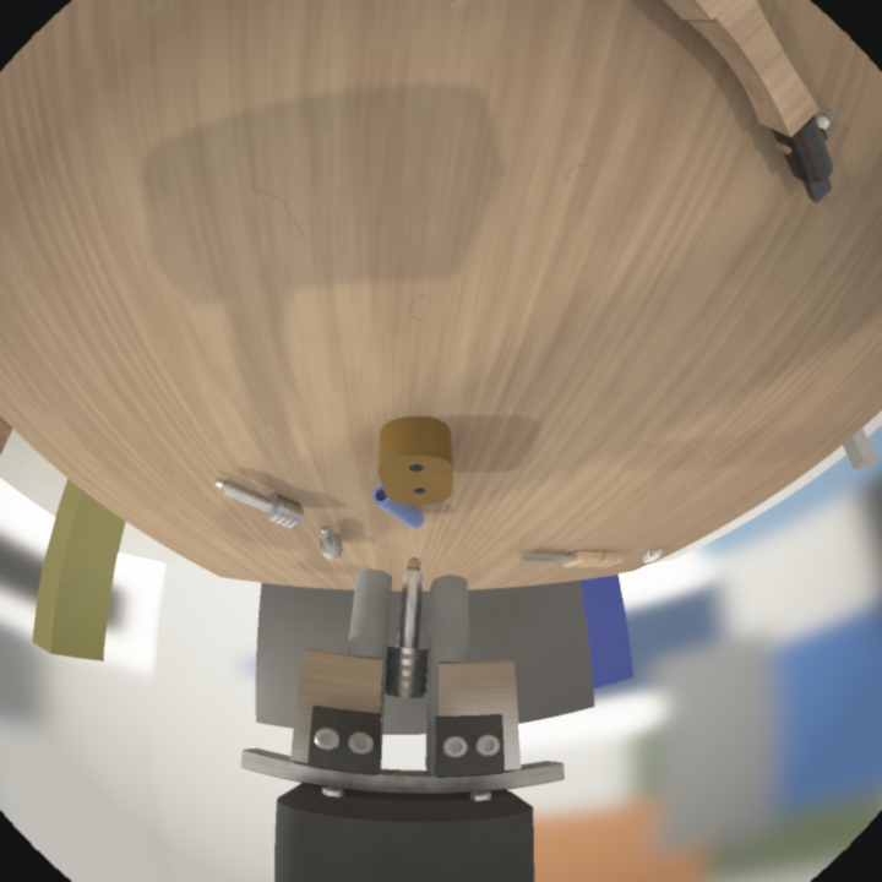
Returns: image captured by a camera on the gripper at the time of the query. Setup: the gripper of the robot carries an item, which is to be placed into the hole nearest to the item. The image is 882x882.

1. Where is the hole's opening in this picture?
[419, 490]
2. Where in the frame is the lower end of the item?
[414, 558]
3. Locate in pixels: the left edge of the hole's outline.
[413, 490]
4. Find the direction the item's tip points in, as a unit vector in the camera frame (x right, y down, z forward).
[0.05, -0.85, 0.53]
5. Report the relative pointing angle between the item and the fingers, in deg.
14
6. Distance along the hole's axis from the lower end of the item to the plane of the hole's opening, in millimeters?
24 mm
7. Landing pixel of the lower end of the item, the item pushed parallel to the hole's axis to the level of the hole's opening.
[413, 493]
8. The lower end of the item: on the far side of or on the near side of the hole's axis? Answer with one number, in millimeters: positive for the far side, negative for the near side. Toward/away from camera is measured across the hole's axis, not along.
3
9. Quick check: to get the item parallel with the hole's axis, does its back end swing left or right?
Right
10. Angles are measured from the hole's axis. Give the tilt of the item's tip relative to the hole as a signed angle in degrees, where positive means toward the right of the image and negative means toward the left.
+6°
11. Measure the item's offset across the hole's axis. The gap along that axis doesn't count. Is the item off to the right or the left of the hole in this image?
The left
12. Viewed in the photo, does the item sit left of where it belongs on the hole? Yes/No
Yes
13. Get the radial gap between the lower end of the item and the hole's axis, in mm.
3
